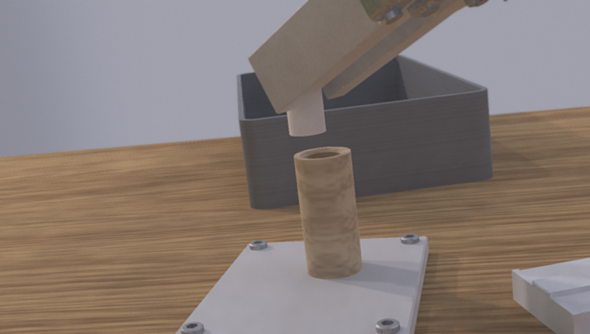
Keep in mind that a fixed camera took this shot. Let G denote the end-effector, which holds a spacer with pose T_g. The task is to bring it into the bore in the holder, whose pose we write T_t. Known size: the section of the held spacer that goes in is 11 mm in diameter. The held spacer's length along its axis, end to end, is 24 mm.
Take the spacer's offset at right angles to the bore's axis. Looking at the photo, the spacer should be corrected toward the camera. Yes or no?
No

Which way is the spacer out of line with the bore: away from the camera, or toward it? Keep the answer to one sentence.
It is out of line toward the camera.

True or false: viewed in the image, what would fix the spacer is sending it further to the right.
True
